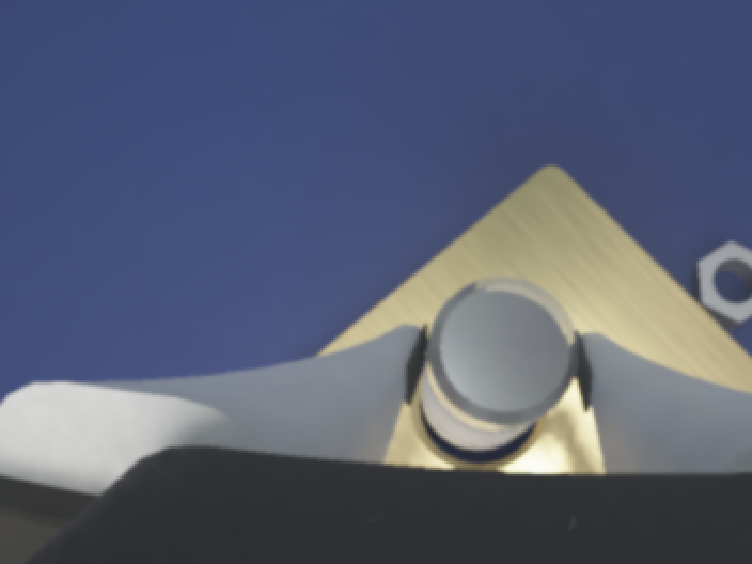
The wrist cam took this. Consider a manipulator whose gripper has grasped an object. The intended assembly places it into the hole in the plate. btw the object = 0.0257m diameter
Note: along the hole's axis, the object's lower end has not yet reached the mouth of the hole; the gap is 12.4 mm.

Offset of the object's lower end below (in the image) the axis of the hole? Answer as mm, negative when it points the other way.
-0.1
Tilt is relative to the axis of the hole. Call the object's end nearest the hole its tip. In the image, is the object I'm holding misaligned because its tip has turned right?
No
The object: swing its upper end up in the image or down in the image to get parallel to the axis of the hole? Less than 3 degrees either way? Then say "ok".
ok
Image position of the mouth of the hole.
[479, 403]
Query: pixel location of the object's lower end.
[477, 395]
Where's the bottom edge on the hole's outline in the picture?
[479, 463]
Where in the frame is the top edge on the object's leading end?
[477, 349]
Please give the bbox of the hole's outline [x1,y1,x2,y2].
[418, 344, 540, 463]
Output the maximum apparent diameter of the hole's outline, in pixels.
122
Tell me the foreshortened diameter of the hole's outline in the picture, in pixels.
119
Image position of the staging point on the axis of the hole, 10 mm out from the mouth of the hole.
[477, 396]
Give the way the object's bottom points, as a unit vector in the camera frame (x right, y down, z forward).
[-0.08, 0.39, 0.92]
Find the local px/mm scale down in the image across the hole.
4.0
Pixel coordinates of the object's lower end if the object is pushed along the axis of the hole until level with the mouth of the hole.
[479, 403]
